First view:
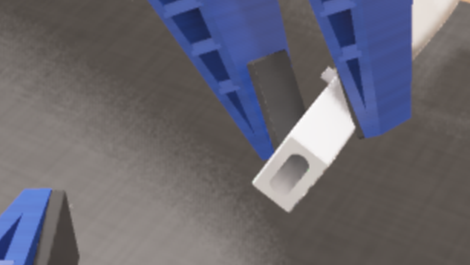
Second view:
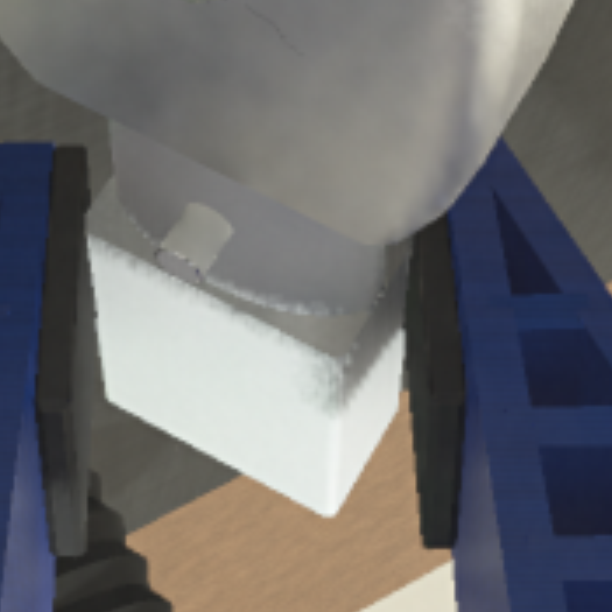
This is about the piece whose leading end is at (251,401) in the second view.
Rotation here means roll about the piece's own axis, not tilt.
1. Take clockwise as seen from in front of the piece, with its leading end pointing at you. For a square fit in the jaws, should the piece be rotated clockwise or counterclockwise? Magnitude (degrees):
clockwise, 31°
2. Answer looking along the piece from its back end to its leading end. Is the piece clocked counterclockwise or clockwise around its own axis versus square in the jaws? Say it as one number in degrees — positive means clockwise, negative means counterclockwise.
31
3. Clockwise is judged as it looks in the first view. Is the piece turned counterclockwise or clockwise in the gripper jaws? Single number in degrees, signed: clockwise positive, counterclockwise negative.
-31
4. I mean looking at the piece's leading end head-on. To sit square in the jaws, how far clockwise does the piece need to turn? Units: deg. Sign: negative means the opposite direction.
31
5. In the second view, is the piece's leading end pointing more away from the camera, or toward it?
away
